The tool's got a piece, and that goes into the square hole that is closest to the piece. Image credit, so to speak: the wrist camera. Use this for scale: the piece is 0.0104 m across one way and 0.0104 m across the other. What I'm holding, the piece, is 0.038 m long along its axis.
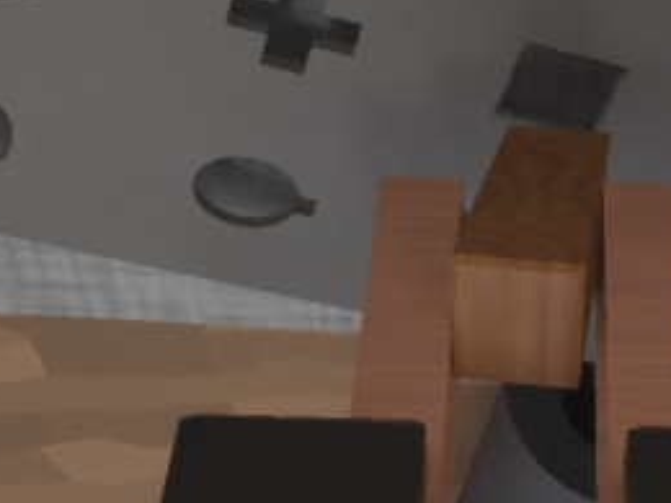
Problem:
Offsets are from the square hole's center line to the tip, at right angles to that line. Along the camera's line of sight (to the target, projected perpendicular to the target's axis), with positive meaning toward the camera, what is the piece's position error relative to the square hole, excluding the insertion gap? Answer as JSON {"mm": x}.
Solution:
{"mm": -3}

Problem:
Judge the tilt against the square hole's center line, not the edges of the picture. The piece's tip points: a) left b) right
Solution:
b

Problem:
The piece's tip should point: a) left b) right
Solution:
a

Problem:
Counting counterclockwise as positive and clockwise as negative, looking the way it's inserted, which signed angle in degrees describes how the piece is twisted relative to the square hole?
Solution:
18°

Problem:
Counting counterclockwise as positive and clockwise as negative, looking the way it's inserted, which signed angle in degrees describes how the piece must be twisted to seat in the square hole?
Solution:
-18°

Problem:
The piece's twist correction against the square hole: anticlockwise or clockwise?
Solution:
The twist correction is clockwise.

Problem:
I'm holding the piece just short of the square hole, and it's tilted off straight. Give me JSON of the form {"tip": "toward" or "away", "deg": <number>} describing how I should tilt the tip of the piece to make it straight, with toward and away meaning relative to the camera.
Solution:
{"tip": "toward", "deg": 29}

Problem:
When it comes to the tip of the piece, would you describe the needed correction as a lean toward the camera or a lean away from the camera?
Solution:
Toward

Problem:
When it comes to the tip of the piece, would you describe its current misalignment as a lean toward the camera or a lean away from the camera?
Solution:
Away
